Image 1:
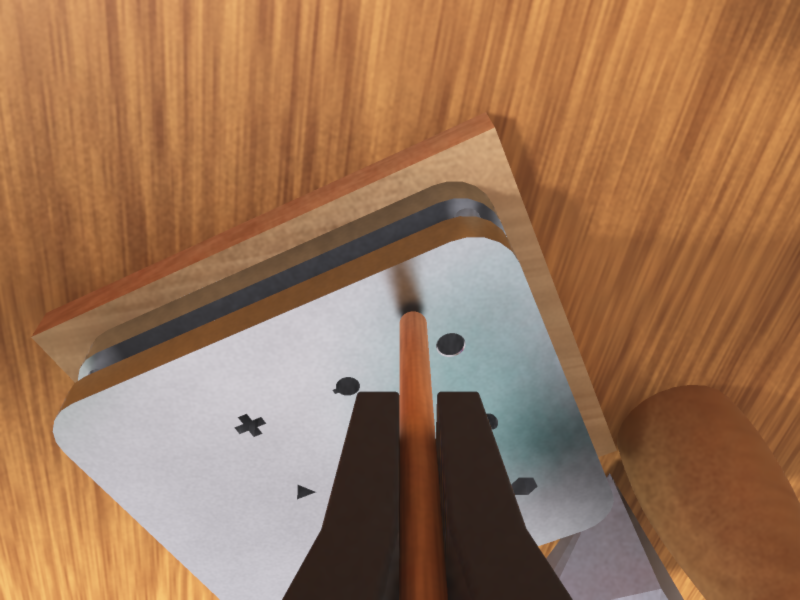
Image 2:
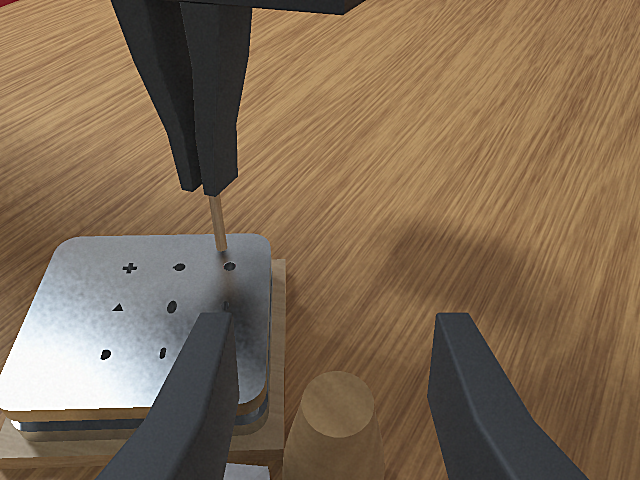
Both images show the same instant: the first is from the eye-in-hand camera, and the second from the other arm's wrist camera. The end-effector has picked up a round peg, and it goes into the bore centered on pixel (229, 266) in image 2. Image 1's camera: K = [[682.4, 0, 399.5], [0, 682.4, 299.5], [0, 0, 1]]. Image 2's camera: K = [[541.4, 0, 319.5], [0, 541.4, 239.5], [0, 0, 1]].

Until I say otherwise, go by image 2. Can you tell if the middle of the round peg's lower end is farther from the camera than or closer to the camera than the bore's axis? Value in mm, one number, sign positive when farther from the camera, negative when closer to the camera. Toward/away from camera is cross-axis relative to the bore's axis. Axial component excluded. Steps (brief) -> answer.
Image 2: tip at [221, 248], bore at [229, 266]
Image 1: tip at [413, 323], bore at [450, 345]
Let g be the gap along the axis, d the offset away from image 2's camera, and s the offset to the right in image 2
s ≈ -1.9 mm
In image 2 it looks 7.8 mm out along the axis: 0.69 g + 0.72 d = 7.8
In image 1 it looks -4.8 mm out along the axis: 0.62 g - 0.73 d - 0.3 s = -4.8
Solving: g = 1.9 mm, d = 9.0 mm
=> 9.0
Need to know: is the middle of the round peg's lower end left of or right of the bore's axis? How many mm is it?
Left, 1.9 mm
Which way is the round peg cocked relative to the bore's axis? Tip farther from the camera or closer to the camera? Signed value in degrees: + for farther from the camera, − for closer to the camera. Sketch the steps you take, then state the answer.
If it were straight, the round peg would be seen about 46° from end-on
It's seen about 55° from end-on
Its rear end leans 55 - 46 = 9° farther from the camera, so its tip points closer to the camera
=> -9
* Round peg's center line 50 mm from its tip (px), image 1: [422, 558]
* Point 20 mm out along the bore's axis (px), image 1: [470, 426]
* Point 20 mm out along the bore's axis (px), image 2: [224, 229]
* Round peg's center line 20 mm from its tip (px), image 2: [215, 206]
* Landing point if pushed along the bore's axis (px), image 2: [222, 251]
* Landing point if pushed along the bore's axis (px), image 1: [412, 317]
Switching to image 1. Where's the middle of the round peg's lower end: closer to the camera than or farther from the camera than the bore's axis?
Closer
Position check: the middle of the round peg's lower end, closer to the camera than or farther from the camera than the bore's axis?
Closer
